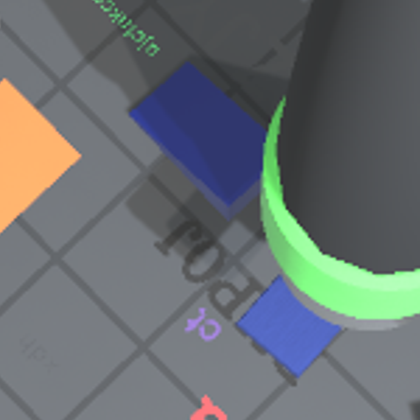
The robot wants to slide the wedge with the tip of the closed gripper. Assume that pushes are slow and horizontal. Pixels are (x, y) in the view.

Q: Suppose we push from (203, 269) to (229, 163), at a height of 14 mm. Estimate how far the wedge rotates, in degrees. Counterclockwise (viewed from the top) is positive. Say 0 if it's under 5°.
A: 23
